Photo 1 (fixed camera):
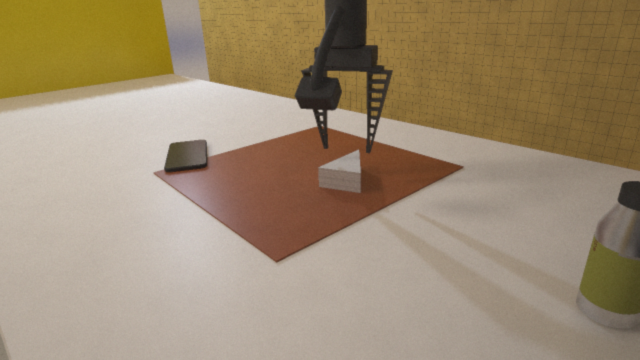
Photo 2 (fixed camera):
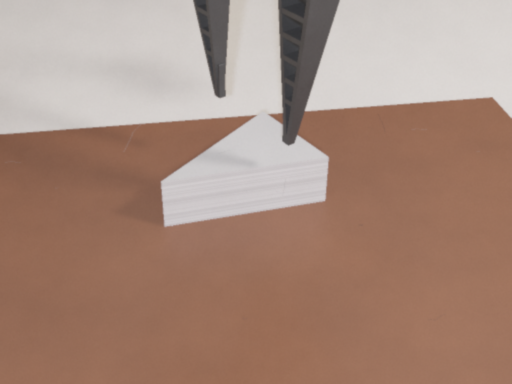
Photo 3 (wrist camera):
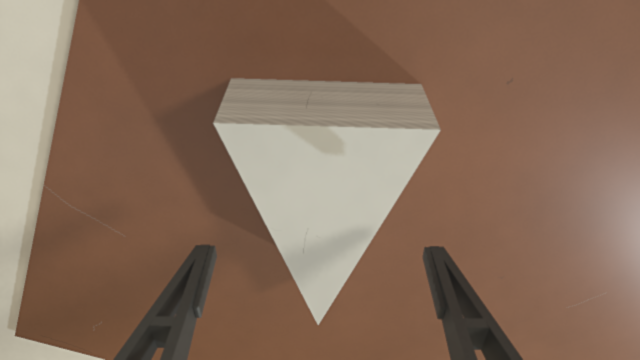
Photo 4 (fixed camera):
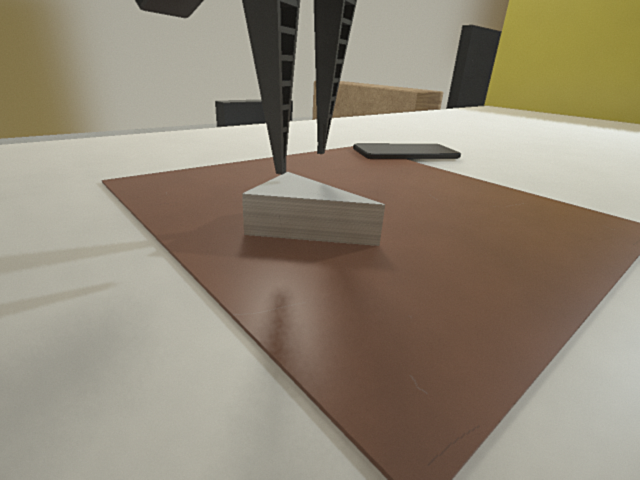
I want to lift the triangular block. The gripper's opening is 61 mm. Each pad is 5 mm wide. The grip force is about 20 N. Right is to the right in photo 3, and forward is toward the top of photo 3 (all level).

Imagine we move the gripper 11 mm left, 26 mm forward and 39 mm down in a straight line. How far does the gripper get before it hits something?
About 25 mm
